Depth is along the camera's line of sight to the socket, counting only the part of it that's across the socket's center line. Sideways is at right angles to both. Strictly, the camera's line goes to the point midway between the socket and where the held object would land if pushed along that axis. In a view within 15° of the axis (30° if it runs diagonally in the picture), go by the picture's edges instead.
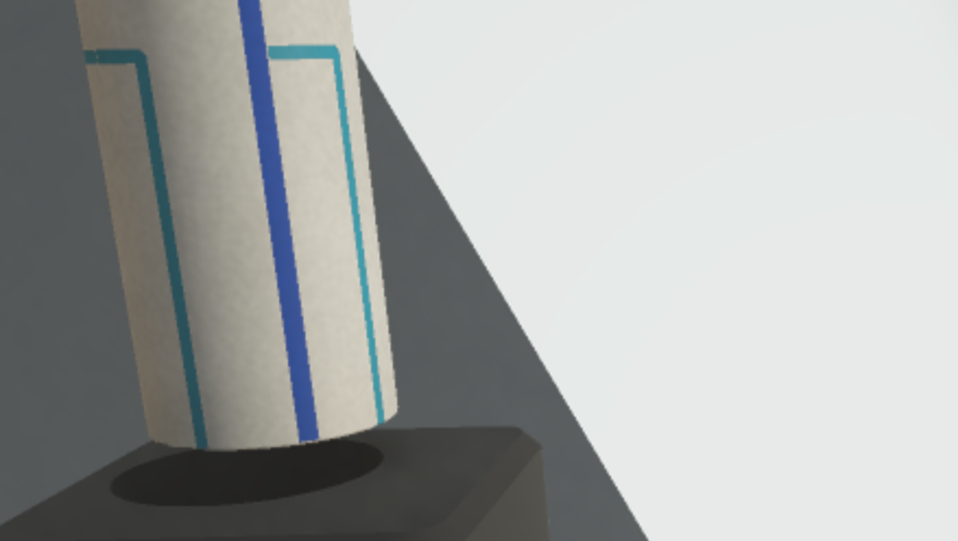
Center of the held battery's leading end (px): (276, 423)
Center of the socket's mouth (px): (250, 469)
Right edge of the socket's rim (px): (383, 454)
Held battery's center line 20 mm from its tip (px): (244, 197)
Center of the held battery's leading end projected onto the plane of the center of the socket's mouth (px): (282, 462)

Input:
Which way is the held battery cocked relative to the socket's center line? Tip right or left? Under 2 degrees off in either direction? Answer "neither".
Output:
neither

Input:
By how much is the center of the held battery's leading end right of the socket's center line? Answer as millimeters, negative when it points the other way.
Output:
3

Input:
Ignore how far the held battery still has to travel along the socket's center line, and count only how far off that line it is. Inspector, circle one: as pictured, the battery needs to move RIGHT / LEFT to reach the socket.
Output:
Left
